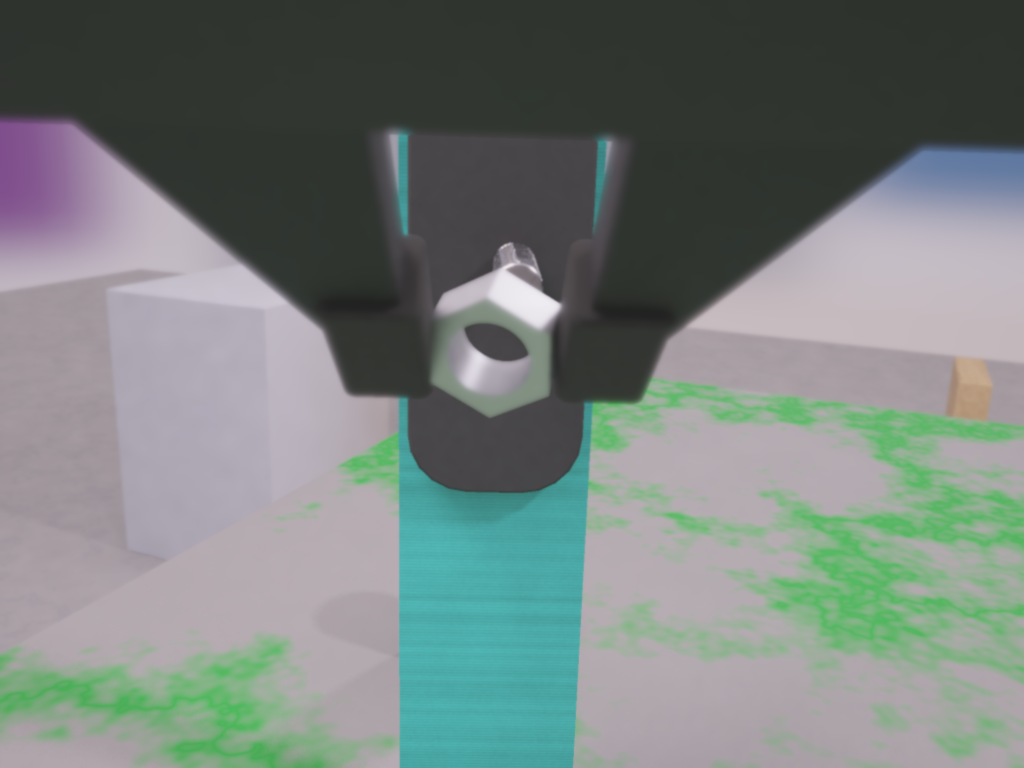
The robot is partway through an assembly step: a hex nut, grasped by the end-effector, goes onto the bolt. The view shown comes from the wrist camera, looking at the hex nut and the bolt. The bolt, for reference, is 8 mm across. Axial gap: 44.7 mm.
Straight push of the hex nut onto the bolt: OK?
Not yet. Swing the hex nut's tail end 12.2° to the right and 17.8° toward the top of the picture, pivoting on its leading end. Move the hex nut 2.8 mm to the right and 2.9 mm toward the bottom of the picture. Then push it straight on.
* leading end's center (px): [502, 327]
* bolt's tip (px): [518, 287]
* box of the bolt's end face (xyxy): [493, 263, 542, 311]
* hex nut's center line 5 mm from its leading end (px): [492, 350]
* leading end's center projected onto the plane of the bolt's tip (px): [500, 269]
